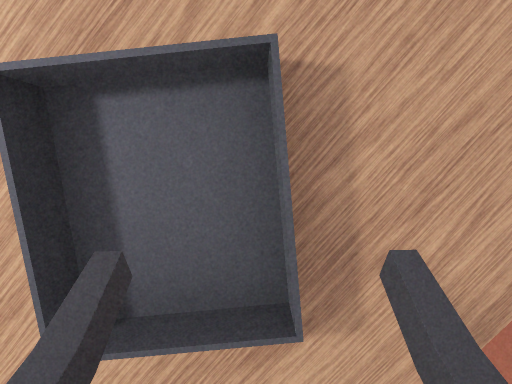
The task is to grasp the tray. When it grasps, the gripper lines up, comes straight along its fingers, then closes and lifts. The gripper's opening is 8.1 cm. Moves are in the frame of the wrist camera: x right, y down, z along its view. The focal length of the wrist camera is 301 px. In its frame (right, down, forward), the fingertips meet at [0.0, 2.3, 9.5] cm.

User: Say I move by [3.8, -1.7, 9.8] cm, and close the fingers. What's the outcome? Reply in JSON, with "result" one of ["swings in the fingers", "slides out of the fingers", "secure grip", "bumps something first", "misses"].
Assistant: {"result": "secure grip"}

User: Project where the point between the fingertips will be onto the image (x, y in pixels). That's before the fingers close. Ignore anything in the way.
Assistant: [315, 201]

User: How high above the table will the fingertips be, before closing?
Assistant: 1.6 cm
